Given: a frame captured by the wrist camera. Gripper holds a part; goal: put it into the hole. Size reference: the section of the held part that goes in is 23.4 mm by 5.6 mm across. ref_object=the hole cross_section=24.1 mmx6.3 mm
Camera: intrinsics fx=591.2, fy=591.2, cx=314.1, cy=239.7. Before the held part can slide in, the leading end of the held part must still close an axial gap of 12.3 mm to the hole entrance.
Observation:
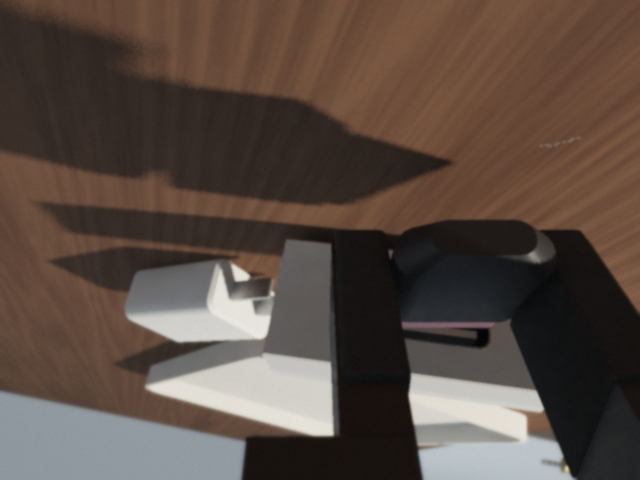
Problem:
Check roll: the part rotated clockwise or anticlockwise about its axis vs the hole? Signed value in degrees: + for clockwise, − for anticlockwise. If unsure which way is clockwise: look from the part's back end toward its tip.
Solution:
-9
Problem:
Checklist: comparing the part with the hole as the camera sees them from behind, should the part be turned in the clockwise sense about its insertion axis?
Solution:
Yes
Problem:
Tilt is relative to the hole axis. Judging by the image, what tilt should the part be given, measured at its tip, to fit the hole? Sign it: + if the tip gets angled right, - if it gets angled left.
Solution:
5°
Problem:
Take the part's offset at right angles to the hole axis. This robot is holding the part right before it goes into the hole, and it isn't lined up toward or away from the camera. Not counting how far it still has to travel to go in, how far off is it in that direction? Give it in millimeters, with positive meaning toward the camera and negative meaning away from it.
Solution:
+1 mm
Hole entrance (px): [435, 328]
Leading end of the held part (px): [439, 315]
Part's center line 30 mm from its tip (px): [473, 256]
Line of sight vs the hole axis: 19°
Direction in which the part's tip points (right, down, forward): [0.00, 0.44, 0.90]
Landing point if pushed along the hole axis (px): [434, 333]
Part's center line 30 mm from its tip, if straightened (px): [456, 255]
